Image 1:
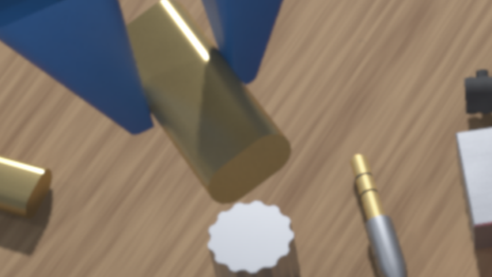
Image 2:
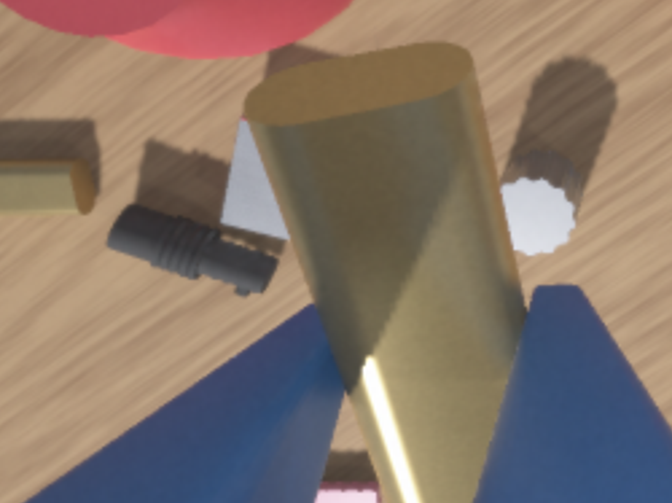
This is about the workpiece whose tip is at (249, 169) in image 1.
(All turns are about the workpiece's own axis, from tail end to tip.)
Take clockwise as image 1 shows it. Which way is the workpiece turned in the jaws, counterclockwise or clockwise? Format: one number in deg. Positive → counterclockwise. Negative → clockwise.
15.6
